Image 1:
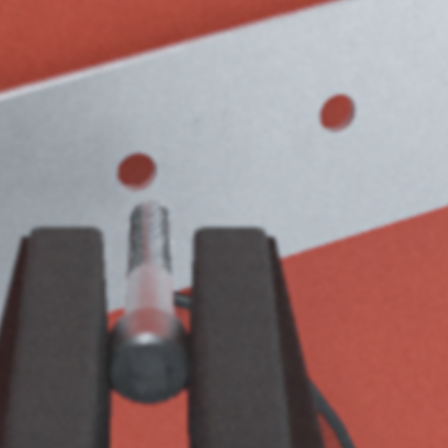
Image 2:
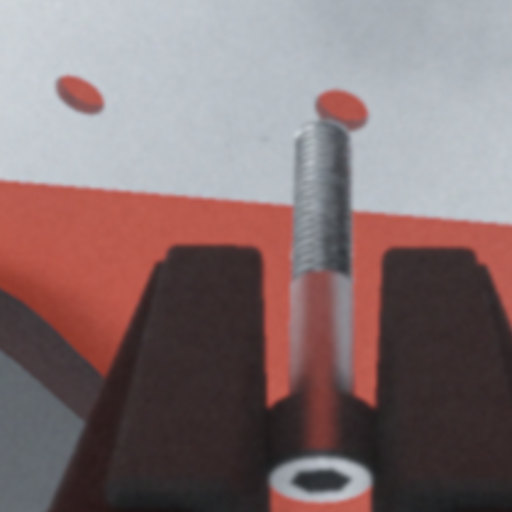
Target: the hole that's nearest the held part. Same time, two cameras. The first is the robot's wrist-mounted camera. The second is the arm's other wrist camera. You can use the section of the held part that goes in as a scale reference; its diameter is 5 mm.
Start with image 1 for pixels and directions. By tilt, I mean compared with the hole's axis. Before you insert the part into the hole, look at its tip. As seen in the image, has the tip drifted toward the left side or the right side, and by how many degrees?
The right side, 15 degrees

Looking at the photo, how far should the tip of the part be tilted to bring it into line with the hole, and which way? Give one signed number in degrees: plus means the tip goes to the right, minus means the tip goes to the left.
-15°

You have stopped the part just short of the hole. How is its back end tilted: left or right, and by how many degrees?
Left, 15°

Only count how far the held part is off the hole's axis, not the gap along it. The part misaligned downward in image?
Yes
